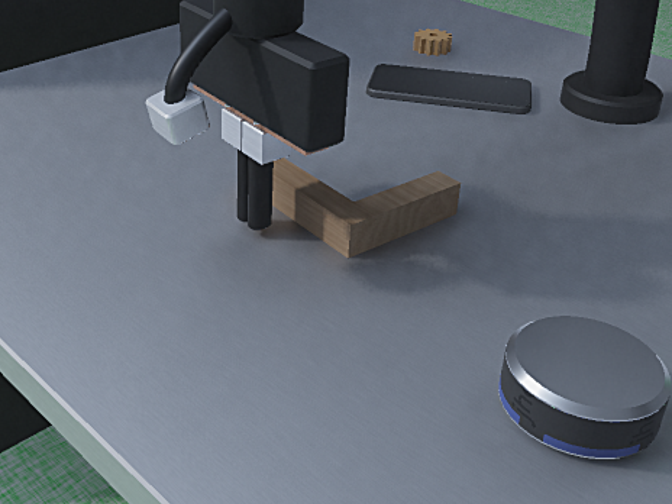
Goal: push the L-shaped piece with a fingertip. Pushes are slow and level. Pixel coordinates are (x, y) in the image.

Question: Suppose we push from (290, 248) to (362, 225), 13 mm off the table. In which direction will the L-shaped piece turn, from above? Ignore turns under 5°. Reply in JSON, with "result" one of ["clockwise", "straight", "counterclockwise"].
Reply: {"result": "counterclockwise"}
